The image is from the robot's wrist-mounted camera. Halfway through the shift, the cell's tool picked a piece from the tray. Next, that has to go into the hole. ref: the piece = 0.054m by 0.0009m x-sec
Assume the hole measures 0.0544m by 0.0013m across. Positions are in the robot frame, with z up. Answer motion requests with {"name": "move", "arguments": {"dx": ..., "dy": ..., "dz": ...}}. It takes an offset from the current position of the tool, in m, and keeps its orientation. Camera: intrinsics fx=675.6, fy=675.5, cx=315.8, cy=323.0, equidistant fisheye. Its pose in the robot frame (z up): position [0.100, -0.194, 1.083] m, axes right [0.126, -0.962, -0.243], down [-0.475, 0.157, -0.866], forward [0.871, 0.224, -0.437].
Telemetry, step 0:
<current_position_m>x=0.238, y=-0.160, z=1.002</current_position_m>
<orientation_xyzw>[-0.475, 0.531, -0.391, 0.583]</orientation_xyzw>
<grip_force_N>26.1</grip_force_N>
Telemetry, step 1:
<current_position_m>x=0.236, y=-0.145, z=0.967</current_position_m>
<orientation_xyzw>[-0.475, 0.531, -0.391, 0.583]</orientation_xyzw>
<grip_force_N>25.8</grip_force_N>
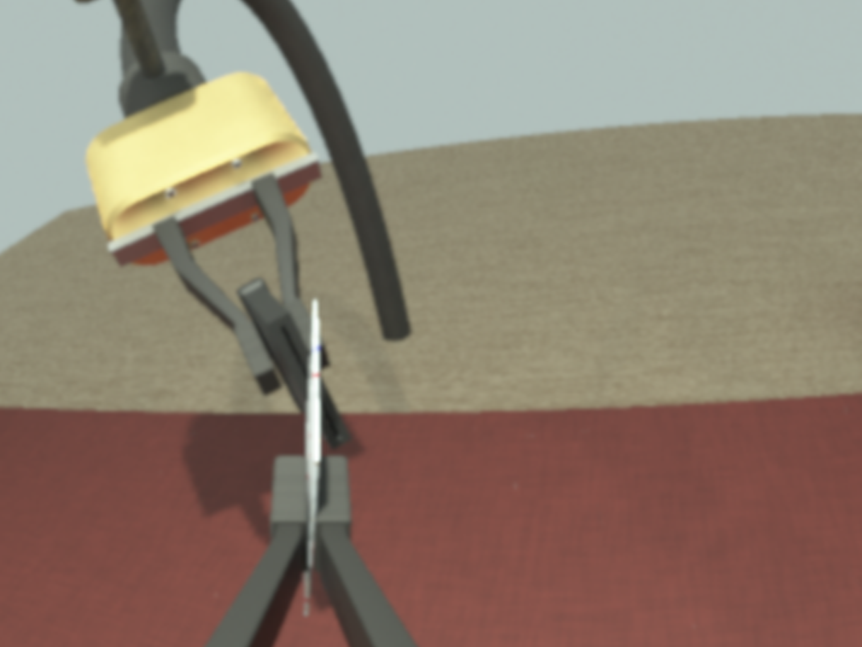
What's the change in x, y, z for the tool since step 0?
x=-0.002, y=0.015, z=-0.035
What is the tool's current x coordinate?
0.236 m
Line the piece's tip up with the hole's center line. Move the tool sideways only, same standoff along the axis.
{"name": "move", "arguments": {"dx": 0.001, "dy": -0.001, "dz": -0.013}}
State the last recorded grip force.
25.8 N
